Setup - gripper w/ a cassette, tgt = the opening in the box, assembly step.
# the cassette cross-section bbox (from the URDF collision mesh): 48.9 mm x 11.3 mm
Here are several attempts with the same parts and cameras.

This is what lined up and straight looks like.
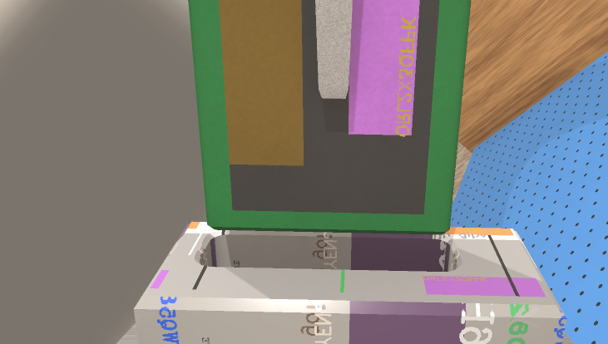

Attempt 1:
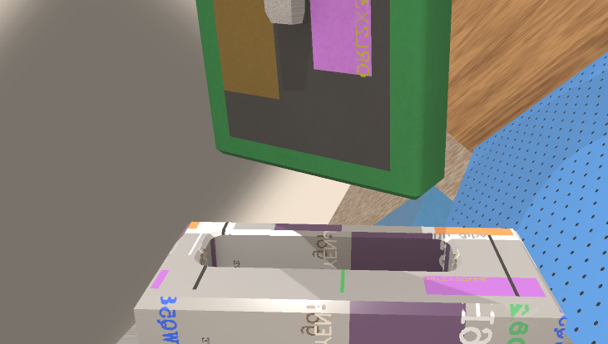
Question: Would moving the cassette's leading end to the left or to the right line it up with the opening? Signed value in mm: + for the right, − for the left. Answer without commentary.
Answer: 1.5

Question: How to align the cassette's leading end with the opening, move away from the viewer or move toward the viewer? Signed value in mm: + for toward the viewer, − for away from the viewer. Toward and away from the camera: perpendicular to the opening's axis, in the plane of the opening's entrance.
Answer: -0.9

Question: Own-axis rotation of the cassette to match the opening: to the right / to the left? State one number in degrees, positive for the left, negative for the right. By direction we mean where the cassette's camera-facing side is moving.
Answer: -33
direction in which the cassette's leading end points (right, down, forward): [0.03, 0.90, 0.43]

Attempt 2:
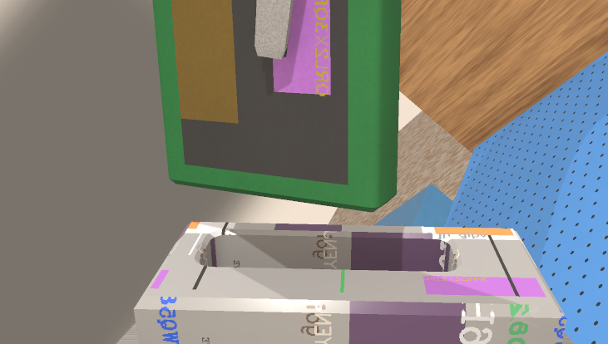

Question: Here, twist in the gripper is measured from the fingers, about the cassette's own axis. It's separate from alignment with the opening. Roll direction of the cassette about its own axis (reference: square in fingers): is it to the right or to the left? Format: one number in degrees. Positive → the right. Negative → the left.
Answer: -25

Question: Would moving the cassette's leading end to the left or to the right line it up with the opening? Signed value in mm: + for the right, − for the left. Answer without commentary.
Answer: 10.6

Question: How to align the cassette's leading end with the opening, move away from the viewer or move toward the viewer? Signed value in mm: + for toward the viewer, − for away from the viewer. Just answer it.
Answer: 1.6

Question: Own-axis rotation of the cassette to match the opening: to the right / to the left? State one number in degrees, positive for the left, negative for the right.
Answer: -25
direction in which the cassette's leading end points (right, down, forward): [0.00, 0.96, 0.29]

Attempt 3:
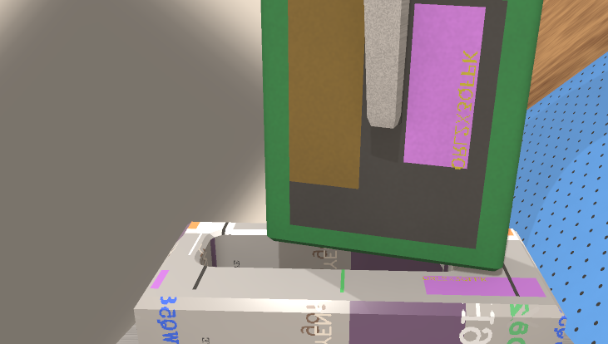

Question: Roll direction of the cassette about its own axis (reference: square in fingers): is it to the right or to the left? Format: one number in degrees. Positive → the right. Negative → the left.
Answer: 7

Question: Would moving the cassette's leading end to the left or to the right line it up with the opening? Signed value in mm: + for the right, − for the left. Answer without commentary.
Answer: -11.5

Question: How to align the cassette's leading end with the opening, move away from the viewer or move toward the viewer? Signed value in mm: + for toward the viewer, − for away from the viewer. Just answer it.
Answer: -0.4

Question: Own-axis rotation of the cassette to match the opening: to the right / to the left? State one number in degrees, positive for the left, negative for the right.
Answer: -13
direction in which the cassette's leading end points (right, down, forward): [-0.03, 0.92, 0.38]

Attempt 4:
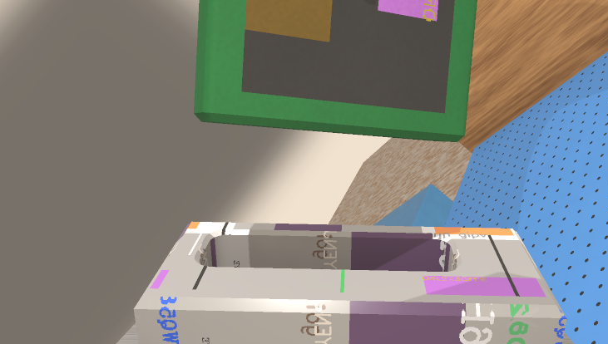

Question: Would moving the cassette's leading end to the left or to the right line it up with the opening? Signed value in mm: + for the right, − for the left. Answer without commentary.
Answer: -1.2

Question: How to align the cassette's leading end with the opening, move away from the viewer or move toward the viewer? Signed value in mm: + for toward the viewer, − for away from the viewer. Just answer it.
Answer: -9.2

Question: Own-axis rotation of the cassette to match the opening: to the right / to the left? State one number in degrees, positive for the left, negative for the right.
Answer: 24
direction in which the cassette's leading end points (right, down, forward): [-0.07, 0.99, 0.09]

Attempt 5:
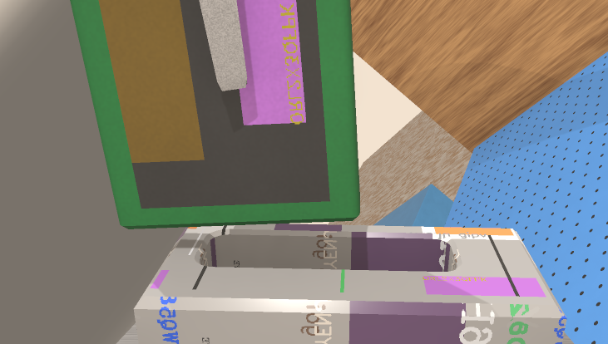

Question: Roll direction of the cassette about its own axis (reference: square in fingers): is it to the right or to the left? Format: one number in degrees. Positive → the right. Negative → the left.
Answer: -15

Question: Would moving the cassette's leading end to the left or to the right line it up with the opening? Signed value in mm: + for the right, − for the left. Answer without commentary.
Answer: 17.8

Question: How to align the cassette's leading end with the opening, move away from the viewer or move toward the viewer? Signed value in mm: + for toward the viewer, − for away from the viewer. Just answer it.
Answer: 3.0

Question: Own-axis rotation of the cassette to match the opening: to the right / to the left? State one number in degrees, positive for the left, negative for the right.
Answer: -1
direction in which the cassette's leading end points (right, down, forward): [0.05, 0.92, 0.38]

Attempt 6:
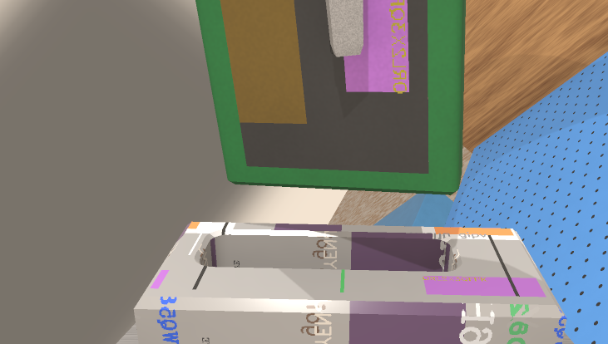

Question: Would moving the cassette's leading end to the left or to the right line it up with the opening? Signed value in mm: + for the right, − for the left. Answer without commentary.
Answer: -2.8

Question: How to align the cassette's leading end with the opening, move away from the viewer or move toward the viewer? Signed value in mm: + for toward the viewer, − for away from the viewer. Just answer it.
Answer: 4.8

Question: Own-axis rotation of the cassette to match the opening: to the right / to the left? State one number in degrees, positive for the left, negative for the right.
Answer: -13
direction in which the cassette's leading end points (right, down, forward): [0.06, 0.89, 0.45]

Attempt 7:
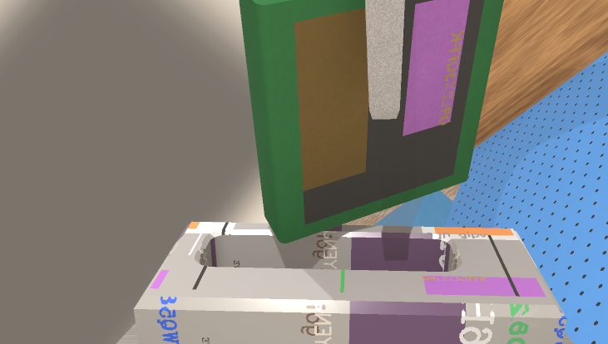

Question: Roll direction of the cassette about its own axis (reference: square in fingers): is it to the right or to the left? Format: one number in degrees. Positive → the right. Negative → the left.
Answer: 28

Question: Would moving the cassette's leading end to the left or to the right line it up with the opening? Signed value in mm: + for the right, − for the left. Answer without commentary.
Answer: -8.8

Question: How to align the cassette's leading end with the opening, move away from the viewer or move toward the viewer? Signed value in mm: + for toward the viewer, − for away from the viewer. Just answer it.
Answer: 15.6

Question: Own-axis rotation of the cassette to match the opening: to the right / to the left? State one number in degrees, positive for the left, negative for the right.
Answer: 28
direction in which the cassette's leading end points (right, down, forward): [-0.02, 0.73, 0.68]
